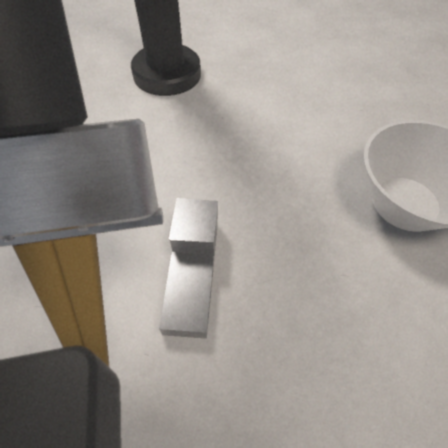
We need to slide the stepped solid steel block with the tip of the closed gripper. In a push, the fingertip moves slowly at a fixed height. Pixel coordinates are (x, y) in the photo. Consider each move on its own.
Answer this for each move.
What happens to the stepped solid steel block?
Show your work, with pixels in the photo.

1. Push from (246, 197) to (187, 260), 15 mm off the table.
Center of mass: (192, 256)
Looking along the push, its line passes 1 mm right of the center of mass.
The fingertip meets that side 56° from head-on, so it slides along it, and the force ends up right of the center of mass.
That turns it counterclockwise.
Answer: It slides, and turns counterclockwise by about 30° (seen from above).

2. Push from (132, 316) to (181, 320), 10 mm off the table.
Center of mass: (192, 256)
Looking along the push, its line passes 54 mm right of the center of mass.
Pushing on the right turns it counterclockwise.
Answer: It slides, and turns counterclockwise by about 15° (seen from above).

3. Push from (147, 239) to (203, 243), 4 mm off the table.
Center of mass: (192, 256)
Looking along the push, its line passes 20 mm left of the center of mass.
Pushing on the left turns it clockwise.
Answer: It slides, and turns clockwise by about 25° (seen from above).

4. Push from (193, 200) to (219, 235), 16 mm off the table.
Center of mass: (192, 256)
Looking along the push, its line passes 30 mm left of the center of mass.
Pushing on the left turns it clockwise.
Answer: It slides, and turns clockwise by about 20° (seen from above).
